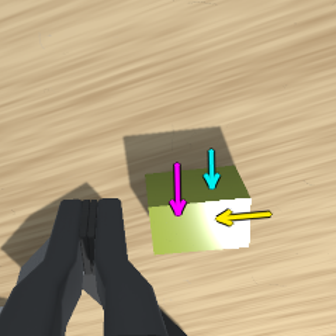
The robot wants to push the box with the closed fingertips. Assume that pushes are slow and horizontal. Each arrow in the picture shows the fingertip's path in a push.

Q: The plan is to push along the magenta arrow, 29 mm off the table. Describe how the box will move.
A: It slides, and turns counterclockwise by about 15° (seen from above).
